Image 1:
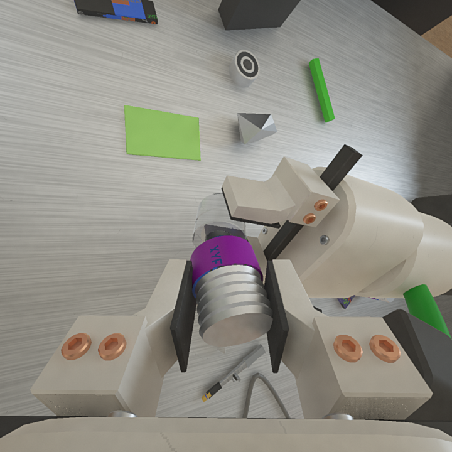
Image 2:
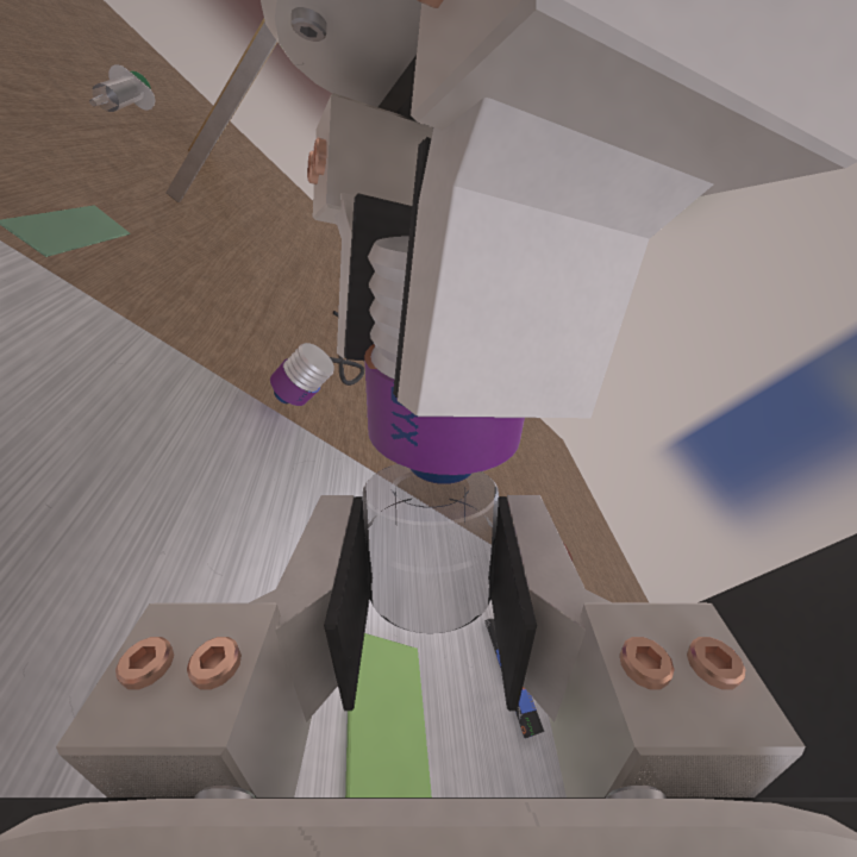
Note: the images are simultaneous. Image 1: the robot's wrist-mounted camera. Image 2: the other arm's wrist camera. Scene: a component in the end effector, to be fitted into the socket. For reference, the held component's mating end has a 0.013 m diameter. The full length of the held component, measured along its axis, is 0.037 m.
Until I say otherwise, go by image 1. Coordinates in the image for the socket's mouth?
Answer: (219, 242)
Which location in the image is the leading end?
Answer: (219, 245)
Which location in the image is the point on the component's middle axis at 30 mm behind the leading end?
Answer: (233, 309)
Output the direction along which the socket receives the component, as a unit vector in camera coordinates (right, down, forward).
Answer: [0.01, -0.65, 0.76]
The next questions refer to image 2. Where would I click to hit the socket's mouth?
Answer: (430, 486)
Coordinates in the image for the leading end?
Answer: (441, 463)
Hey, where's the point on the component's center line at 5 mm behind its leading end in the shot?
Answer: (443, 440)
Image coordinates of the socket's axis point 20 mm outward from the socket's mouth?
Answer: (430, 382)
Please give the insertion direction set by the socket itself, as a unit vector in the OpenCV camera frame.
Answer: [0.00, 0.94, 0.34]
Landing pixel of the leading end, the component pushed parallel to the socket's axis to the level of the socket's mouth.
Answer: (441, 484)
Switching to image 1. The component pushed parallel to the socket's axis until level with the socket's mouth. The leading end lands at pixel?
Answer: (219, 238)
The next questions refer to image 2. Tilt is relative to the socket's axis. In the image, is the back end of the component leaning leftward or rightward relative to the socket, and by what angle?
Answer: Rightward, 2.8°
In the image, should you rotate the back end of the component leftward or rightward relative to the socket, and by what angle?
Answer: Leftward, 2.8°
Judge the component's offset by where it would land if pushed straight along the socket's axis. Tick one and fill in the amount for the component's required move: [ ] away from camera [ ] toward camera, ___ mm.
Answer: Toward camera, 1 mm
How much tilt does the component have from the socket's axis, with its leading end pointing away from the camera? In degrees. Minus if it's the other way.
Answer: 11.1
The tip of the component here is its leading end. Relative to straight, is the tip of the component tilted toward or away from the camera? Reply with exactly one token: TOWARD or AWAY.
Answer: AWAY
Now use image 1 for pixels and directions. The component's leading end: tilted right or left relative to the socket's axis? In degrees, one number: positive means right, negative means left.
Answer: -11.4
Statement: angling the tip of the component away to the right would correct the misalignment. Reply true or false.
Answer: true
